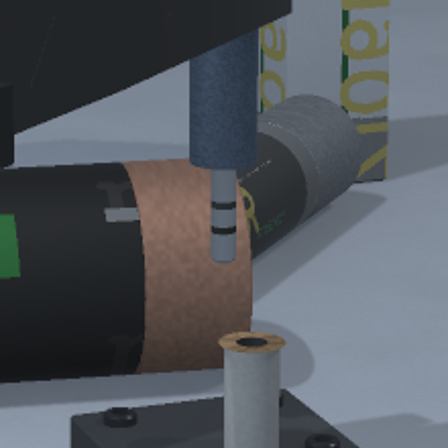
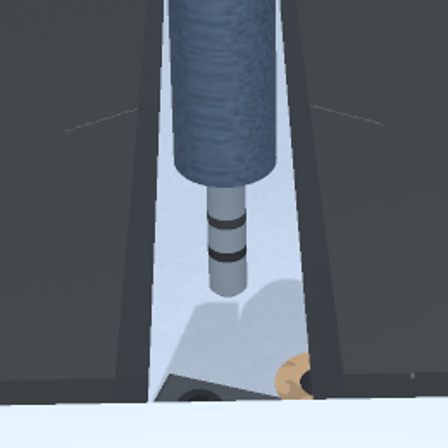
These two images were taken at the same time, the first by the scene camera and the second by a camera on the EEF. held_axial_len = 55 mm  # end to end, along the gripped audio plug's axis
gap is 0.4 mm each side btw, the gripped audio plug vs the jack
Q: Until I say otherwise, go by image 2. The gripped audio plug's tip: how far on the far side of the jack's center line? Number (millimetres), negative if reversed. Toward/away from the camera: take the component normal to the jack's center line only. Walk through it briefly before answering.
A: Image 2: tip at (228, 289), jack at (323, 382)
Image 1: tip at (223, 260), jack at (252, 342)
Let g be the gap along the axis, d the offset away from image 2's camera, and s the offset to the right in image 2
s ≈ -8.7 mm
In image 2 it looks 8.0 mm out along the axis: 0.77 g + 0.64 d + 0.02 s = 8.0
In image 1 it looks -4.0 mm across the axis (right is positive): 0.77 d + 0.64 s = -4.0
Solving: g = 8.9 mm, d = 2.0 mm
Answer: 2.0
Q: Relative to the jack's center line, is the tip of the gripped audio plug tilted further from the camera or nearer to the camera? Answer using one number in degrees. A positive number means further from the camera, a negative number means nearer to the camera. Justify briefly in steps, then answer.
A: If it were straight, the gripped audio plug would be seen about 53° from end-on
It's seen about 53° from end-on
Its top leans 53 - 53 = 0°
Answer: 0
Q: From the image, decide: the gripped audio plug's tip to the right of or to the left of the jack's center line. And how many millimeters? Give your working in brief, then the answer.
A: Tip at (228, 289), jack at (323, 382)
Gap along the axis ≈ 8.9 mm
Pushed straight in, it lands at (230, 367)
Its miss has a component of 92.8 px to the left
Scale that way ≈ 10.68 px/mm
Offset = 92.8 / 10.68 = 8.7 mm
Answer: 8.7 mm left
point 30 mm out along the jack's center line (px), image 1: (253, 125)
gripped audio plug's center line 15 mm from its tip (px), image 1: (223, 154)
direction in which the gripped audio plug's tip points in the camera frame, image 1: [0.01, 0.97, 0.23]
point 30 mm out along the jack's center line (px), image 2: (324, 101)
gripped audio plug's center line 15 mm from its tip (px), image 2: (225, 149)
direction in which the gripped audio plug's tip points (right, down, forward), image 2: [0.02, 0.92, 0.39]
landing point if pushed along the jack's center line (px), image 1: (223, 323)
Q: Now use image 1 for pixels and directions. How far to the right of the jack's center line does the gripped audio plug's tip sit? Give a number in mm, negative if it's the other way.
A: -3.9
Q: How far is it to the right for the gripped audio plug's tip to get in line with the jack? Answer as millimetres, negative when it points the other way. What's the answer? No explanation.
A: 3.9
